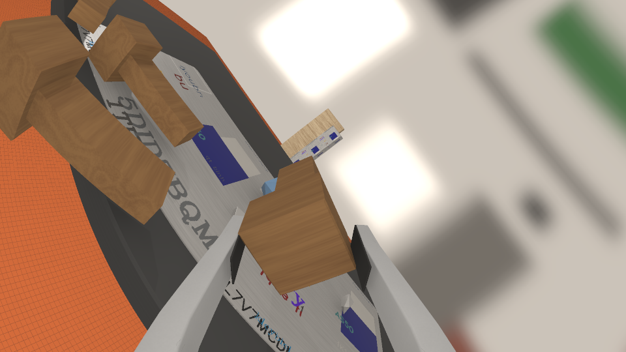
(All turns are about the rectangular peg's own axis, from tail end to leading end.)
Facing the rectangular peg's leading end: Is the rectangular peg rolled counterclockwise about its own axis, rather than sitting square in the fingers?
No

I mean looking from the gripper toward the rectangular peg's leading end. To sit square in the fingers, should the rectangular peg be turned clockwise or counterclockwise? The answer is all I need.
Clockwise

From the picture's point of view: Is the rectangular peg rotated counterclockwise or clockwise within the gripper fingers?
Counterclockwise

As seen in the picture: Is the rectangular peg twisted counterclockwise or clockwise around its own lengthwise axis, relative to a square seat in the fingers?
Counterclockwise

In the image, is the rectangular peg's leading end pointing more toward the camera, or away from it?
Away
